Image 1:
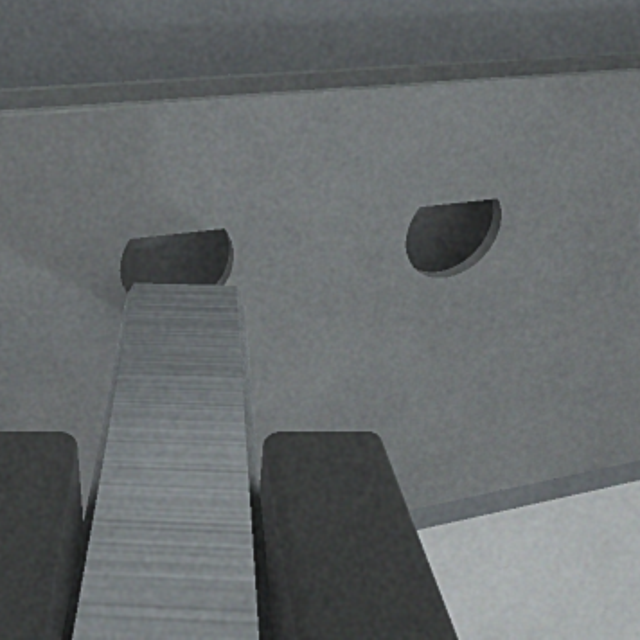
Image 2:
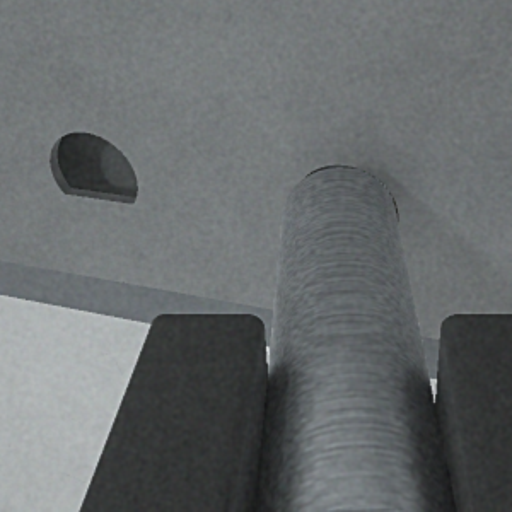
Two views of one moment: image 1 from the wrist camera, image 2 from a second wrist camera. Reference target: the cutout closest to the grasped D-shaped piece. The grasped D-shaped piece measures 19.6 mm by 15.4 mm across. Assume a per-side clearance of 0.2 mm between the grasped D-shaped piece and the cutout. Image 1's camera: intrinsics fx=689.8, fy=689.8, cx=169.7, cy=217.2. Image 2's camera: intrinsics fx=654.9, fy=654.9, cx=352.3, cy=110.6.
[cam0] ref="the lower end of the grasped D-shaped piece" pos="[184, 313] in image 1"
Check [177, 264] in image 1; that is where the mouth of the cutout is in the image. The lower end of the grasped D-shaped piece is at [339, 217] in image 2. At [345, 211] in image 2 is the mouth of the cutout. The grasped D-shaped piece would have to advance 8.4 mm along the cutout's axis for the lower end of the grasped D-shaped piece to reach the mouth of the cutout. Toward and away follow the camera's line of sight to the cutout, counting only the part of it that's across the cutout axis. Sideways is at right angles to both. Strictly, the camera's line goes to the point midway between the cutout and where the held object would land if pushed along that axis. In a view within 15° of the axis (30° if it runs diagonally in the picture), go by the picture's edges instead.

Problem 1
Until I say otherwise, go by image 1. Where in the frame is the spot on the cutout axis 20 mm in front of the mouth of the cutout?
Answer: [212, 328]
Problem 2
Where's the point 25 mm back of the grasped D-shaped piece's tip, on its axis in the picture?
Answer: [178, 426]
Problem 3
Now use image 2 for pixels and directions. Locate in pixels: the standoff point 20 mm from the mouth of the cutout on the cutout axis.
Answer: [314, 281]
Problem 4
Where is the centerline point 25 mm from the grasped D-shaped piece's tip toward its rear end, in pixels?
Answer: [344, 317]
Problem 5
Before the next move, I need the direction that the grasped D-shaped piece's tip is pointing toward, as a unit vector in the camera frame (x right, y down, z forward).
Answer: [-0.05, -0.40, 0.92]
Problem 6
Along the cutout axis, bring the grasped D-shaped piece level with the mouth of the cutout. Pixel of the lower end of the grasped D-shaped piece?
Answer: [350, 191]
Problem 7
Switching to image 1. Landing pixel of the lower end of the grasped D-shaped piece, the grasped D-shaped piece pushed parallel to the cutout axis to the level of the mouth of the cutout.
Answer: [172, 288]
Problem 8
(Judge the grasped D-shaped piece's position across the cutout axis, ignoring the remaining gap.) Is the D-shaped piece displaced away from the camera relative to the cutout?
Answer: Yes
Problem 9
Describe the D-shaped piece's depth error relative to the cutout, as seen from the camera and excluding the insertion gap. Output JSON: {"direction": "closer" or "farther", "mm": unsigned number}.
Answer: {"direction": "farther", "mm": 3.7}
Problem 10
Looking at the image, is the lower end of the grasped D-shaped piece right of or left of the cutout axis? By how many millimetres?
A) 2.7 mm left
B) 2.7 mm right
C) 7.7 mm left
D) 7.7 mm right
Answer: A
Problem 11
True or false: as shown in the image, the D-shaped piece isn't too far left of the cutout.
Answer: False
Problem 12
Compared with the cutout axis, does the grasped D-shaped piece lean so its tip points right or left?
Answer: right
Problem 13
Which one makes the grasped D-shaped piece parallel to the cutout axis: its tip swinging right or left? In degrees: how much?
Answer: 16° left
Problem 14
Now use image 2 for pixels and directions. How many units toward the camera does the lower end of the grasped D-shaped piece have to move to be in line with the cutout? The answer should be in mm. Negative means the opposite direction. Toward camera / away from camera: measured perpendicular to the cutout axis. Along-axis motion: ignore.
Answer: -4.6
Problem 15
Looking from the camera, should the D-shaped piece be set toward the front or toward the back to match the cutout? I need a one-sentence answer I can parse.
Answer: It should be set toward the back.
